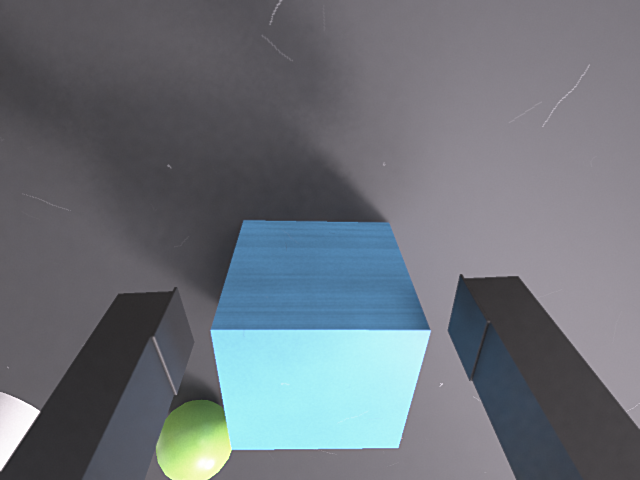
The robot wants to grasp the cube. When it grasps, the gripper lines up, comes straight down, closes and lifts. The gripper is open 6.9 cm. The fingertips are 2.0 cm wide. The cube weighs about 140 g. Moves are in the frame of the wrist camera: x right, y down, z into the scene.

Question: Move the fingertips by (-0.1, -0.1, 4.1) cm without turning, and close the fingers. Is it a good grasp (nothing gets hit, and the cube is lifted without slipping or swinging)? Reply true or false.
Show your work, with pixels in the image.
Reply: Open fingertips: (224, 290) and (410, 282)
Their height above the table: 1.2 cm
Way in: clear.
The fingers overlap it by 4.2 cm from their tips.
Width at the pads: 5.4 cm
Once gripped, the pads press on it head-on.
Weight: about 140 g
Center of mass: (316, 327), 0.6 cm horizontally from the middle of where it's gripped
The pads can hold that.
Answer: true
